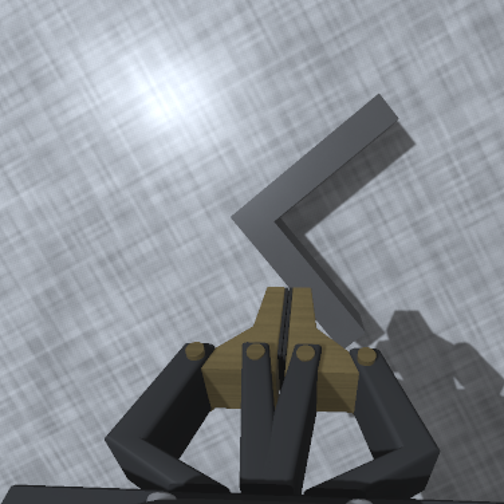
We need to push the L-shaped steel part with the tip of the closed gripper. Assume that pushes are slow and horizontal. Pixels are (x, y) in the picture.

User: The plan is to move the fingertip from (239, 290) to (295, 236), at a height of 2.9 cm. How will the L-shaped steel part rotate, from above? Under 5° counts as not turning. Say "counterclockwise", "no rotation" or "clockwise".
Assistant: no rotation
